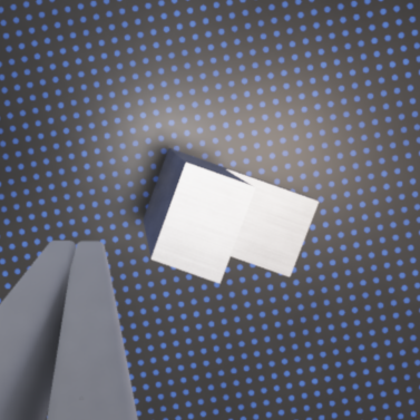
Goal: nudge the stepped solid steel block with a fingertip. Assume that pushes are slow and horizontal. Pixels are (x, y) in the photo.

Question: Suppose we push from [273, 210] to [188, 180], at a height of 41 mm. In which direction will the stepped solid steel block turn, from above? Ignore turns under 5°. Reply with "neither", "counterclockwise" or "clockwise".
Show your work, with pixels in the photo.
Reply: In the photo, it goes mostly left.
The center of mass is at [206, 209]. Projected to the push's height, it's at [212, 216].
The push's line passes above the center of mass.
Pushing left, above the center of mass, turns it counterclockwise.
Answer: counterclockwise
